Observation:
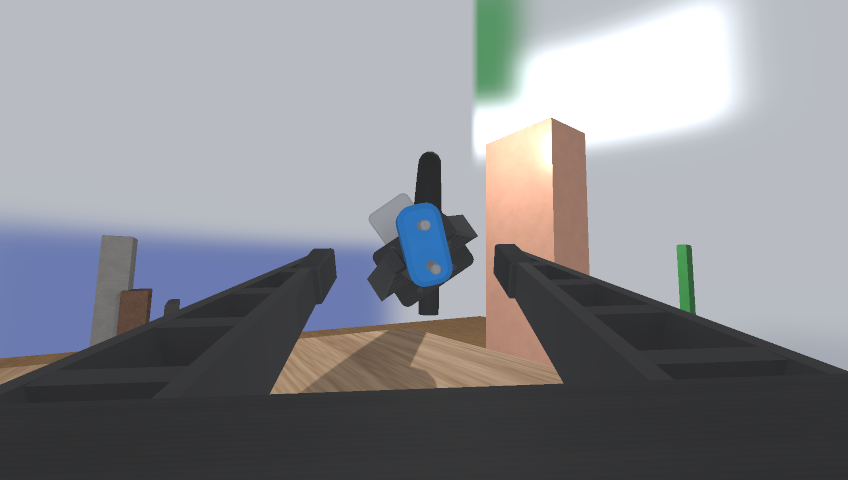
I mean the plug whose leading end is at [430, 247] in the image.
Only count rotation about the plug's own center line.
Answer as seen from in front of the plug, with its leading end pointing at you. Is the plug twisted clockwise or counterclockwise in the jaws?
clockwise

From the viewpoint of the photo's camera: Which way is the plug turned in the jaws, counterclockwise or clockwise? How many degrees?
clockwise, 20°

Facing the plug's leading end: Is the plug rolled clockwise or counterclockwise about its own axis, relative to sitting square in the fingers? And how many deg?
clockwise, 20°

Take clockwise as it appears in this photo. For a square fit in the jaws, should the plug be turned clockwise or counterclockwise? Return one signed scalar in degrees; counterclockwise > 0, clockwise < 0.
20
